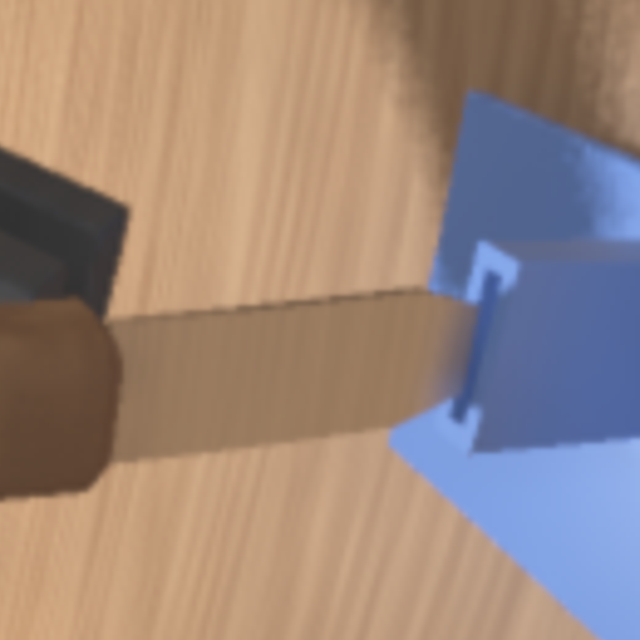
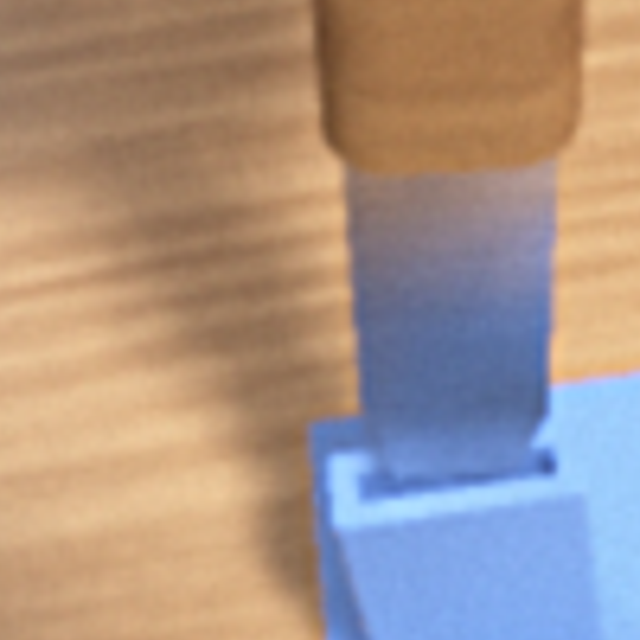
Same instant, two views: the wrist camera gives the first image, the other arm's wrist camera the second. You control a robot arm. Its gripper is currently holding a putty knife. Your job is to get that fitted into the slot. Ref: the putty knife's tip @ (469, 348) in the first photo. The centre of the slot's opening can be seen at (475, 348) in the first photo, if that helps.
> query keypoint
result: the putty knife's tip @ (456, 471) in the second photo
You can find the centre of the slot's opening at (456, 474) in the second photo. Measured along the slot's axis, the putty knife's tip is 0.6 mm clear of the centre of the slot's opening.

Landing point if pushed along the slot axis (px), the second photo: (457, 475)
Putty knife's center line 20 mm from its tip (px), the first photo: (303, 371)
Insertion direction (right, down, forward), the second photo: [-0.02, 0.59, 0.80]

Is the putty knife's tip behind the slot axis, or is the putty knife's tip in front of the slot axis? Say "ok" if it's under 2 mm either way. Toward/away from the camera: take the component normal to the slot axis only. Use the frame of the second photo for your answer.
ok
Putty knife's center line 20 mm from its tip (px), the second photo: (452, 318)
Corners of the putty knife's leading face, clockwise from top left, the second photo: (396, 472), (516, 464), (517, 470), (396, 478)
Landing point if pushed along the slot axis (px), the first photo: (474, 348)
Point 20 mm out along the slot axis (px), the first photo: (314, 353)

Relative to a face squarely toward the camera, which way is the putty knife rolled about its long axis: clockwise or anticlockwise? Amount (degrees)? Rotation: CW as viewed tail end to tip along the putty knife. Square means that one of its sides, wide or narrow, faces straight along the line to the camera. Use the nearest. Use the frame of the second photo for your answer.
3 degrees anticlockwise

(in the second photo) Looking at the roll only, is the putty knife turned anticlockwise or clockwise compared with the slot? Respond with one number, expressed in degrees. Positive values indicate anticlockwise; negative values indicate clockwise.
-2

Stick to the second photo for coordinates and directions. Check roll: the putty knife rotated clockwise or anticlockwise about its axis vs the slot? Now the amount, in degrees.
2 degrees clockwise
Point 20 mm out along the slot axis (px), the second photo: (425, 322)

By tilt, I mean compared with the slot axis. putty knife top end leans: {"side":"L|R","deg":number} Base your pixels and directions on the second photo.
{"side":"R","deg":6}

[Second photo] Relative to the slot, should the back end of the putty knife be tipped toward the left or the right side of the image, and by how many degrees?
Toward the left side, 6 degrees
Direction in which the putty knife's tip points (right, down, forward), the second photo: [-0.12, 0.60, 0.79]

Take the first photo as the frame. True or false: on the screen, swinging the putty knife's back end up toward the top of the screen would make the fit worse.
False

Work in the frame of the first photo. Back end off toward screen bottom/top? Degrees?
Toward screen bottom, 5°
